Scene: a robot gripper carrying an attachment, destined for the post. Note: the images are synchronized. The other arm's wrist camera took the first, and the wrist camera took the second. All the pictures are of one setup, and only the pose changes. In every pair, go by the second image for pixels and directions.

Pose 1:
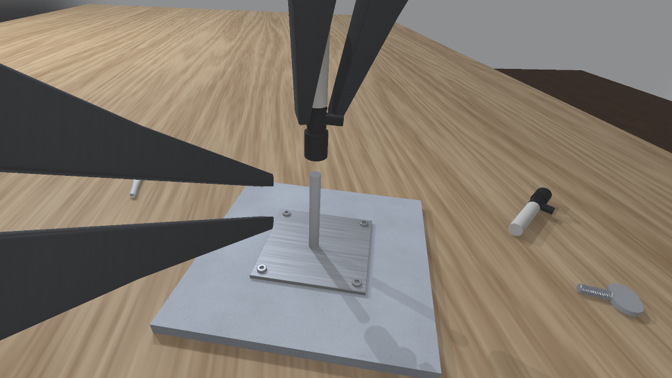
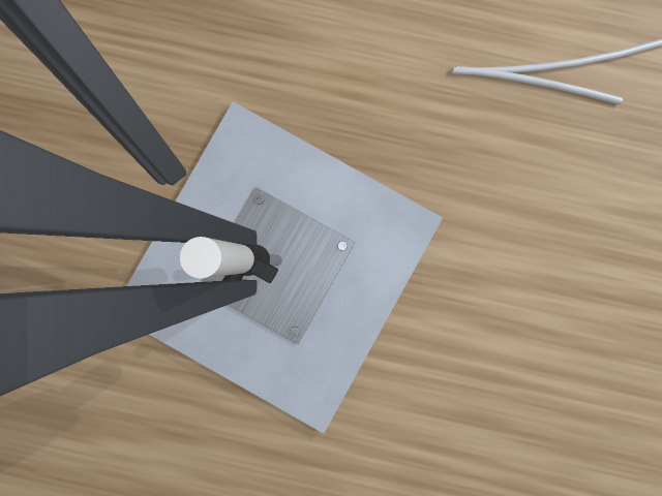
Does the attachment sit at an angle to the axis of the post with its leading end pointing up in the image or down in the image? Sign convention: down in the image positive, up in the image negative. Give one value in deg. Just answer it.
0

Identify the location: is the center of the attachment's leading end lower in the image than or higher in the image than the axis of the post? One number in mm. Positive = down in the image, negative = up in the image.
0

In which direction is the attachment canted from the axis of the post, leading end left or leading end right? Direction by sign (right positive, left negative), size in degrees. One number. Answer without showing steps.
0

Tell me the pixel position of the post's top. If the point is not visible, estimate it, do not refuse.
[260, 259]

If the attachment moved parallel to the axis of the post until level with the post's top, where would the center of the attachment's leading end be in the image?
[260, 259]

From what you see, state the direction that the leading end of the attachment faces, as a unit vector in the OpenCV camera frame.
[0.00, 0.04, 1.00]

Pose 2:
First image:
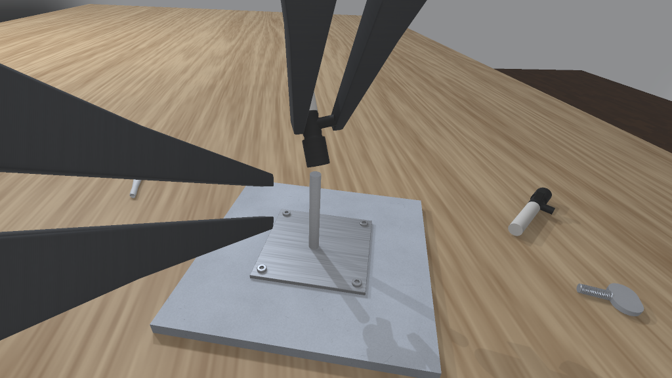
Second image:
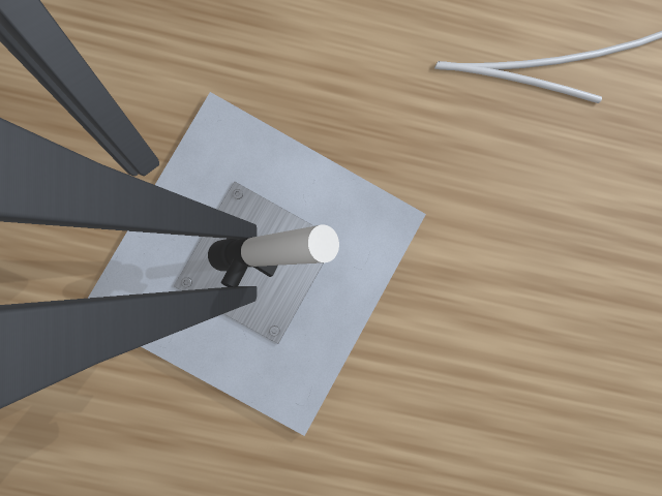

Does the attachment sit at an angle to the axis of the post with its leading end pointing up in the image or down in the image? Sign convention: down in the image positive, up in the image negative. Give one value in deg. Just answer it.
2

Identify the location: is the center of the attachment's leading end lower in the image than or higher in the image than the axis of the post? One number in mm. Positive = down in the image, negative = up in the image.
0

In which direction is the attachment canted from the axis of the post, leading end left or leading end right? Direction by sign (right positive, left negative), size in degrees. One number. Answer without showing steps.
-34

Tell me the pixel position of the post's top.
[238, 255]

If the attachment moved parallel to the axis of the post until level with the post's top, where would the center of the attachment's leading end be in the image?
[227, 255]

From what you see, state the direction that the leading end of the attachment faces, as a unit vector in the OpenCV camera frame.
[-0.60, 0.06, 0.80]

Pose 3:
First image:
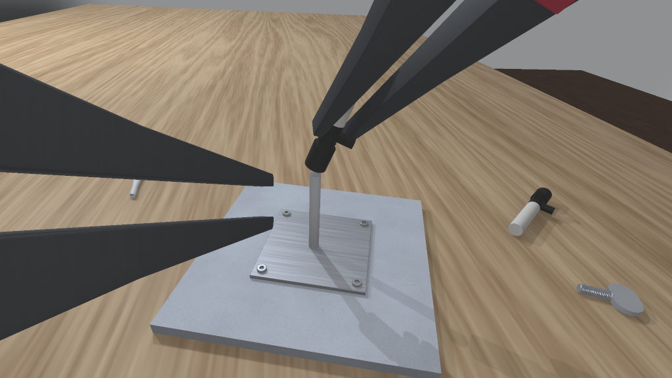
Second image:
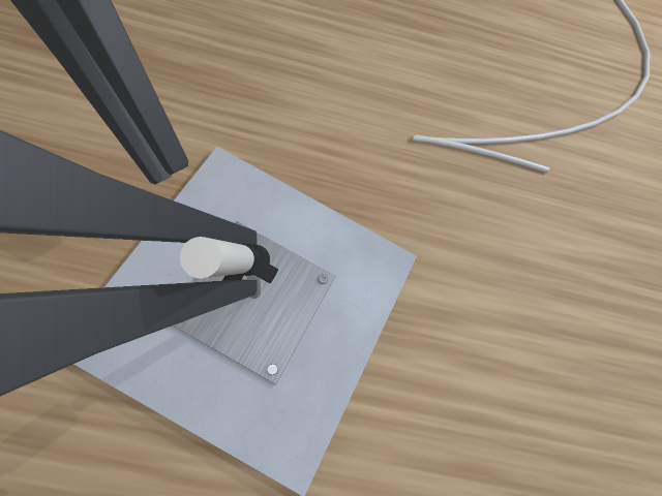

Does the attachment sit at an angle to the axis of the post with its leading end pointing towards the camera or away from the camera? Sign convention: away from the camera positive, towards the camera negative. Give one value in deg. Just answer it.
17

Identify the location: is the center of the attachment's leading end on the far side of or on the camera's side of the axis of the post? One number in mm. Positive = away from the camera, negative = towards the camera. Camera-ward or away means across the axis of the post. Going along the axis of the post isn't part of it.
0

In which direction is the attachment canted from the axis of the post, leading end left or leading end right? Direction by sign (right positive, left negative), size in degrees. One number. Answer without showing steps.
11

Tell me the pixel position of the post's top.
[252, 262]

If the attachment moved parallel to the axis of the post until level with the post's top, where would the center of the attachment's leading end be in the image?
[255, 262]

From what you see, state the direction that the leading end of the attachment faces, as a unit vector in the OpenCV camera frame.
[0.00, 0.04, 1.00]
